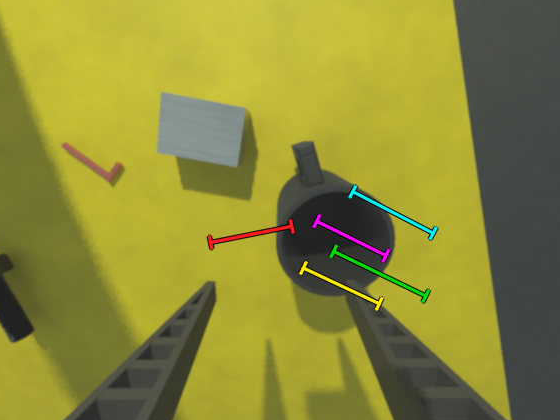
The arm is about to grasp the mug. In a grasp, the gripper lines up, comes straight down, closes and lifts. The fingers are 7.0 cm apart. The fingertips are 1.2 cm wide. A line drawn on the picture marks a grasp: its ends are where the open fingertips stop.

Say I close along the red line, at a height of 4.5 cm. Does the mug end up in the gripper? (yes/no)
yes
